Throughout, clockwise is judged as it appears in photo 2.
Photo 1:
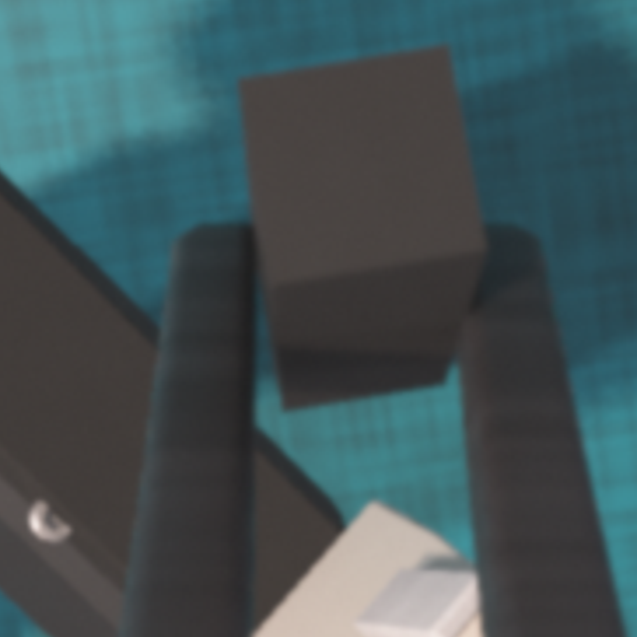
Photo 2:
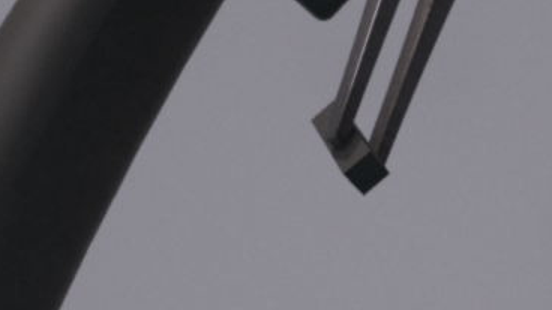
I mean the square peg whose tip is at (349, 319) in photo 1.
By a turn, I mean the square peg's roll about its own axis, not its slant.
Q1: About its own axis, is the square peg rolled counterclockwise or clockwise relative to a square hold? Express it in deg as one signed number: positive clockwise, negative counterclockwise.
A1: +9
